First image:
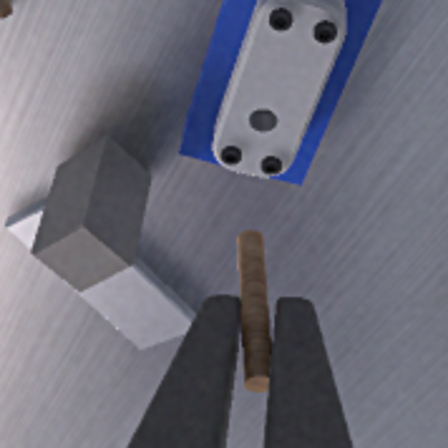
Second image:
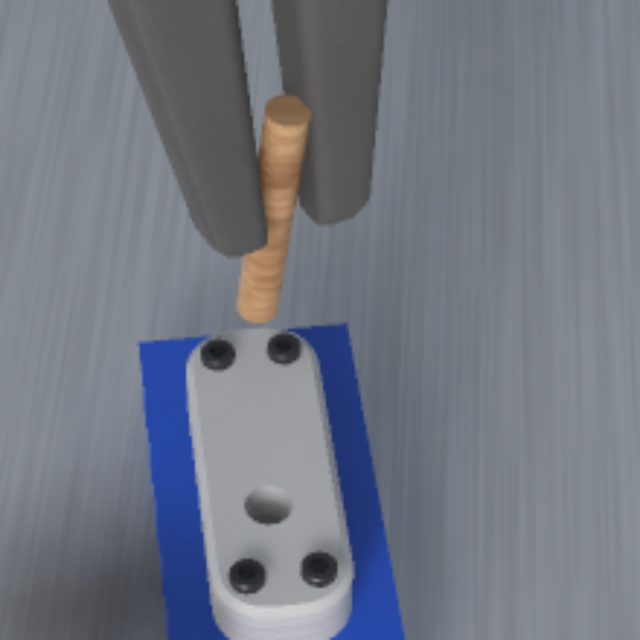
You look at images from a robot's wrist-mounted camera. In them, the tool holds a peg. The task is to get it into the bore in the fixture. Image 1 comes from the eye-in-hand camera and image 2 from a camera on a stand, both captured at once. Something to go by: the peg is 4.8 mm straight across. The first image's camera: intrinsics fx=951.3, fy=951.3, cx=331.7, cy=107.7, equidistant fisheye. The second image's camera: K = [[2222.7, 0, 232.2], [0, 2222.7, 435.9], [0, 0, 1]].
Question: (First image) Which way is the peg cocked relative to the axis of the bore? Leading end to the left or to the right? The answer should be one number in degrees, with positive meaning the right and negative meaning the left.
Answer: -6

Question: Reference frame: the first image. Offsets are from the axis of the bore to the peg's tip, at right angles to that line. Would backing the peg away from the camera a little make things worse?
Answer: No

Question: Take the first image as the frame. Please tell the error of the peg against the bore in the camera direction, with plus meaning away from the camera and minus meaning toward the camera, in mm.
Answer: -1.8 mm

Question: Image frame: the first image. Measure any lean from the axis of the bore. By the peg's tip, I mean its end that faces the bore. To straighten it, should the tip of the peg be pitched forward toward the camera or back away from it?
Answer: The tip should be pitched back away from the camera.

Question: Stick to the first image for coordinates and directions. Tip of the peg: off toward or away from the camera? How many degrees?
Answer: Toward, 2°
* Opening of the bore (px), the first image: [263, 120]
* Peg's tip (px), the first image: [250, 238]
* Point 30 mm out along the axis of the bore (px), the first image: [254, 223]
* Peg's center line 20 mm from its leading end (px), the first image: [256, 329]
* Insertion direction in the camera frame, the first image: [0.00, -0.62, 0.79]
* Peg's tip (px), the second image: [257, 307]
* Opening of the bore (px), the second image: [268, 505]
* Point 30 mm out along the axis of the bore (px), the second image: [266, 350]
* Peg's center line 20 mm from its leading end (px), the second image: [276, 183]
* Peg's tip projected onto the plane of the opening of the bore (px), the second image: [260, 495]
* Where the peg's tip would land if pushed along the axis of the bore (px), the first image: [261, 113]
